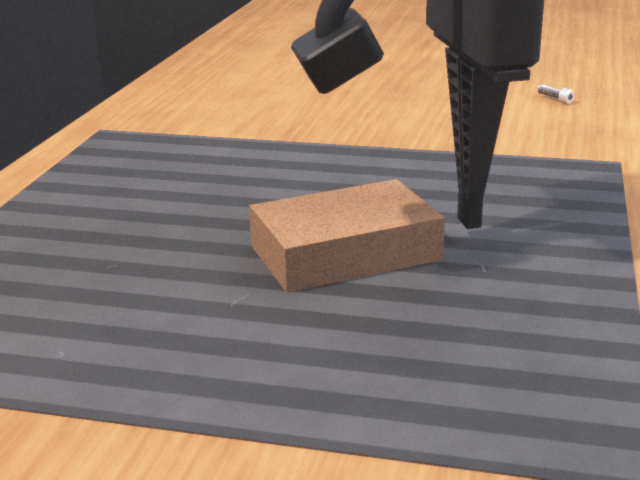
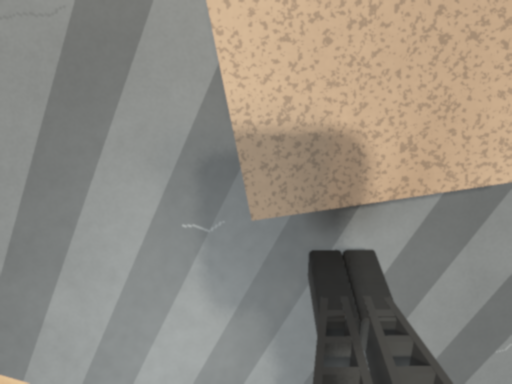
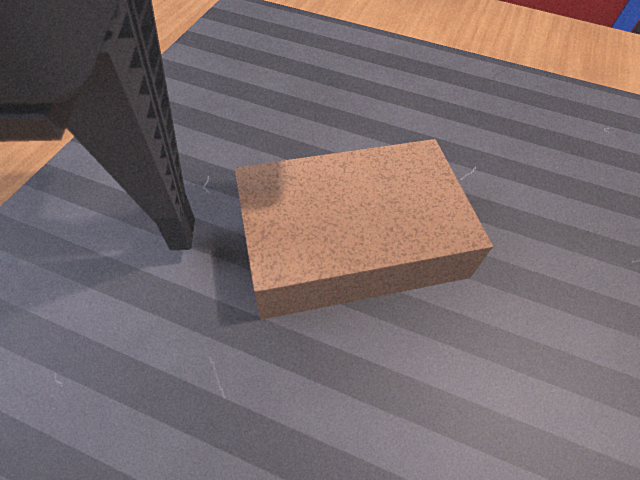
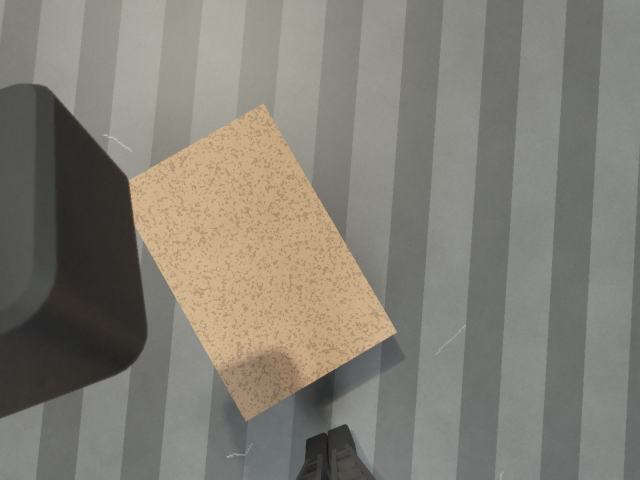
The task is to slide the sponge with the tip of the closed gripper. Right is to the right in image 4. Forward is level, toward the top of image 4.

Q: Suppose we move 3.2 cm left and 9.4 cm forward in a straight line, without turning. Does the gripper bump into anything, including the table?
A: Yes
